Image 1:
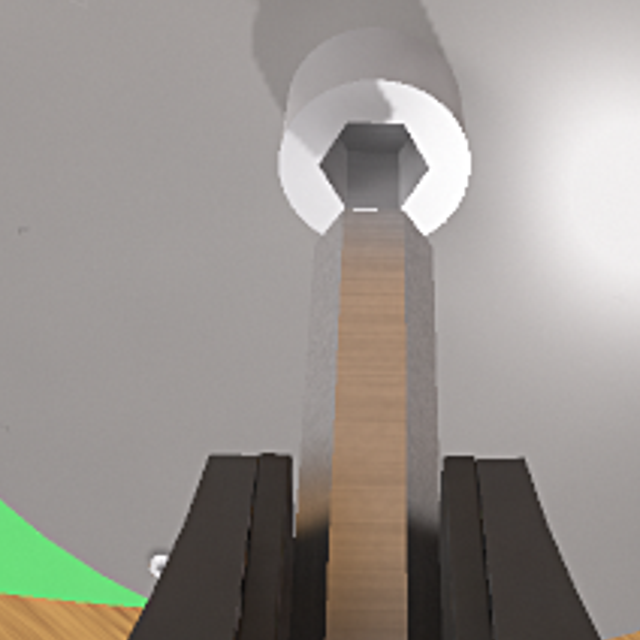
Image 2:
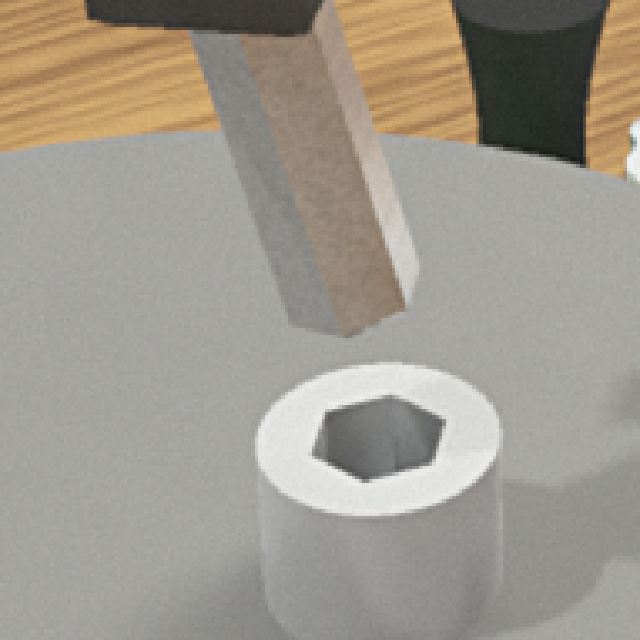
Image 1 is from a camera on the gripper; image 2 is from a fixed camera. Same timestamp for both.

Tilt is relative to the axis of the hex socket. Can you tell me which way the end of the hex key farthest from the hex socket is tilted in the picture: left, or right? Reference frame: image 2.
Left

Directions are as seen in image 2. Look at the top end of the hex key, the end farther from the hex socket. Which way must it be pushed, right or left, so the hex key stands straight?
Right

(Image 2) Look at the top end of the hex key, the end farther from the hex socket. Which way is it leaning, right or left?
Left

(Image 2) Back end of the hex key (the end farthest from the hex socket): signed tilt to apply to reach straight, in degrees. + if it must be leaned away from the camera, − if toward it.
-3°

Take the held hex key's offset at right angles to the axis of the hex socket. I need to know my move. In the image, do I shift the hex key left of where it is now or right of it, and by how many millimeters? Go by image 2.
Right of it, 1 mm

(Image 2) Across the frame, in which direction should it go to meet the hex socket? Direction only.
right

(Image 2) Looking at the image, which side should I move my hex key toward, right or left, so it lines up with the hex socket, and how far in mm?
Right, 1 mm
